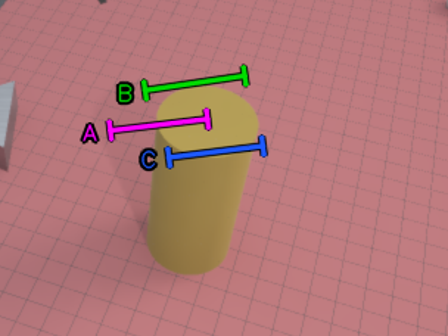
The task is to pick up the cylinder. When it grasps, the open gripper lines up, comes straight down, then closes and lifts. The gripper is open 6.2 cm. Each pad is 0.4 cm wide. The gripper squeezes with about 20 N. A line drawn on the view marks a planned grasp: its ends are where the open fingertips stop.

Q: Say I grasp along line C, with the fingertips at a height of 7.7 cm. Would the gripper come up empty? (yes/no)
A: yes
